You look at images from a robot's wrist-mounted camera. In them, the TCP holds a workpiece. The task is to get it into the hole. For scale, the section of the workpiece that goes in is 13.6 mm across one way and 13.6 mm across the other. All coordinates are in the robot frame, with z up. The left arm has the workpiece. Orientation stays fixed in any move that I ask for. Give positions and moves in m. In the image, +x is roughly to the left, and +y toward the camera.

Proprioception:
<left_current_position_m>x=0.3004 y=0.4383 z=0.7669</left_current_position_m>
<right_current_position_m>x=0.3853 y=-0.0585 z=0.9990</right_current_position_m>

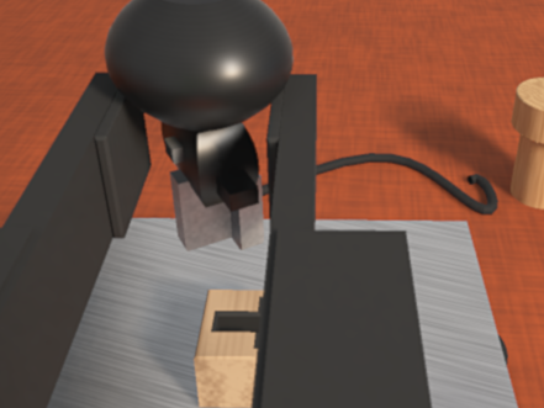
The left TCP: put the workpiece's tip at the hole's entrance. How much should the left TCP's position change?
x=-0.0053 y=-0.0007 z=-0.0232
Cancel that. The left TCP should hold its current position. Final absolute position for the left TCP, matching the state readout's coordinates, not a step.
x=0.3004 y=0.4383 z=0.7669
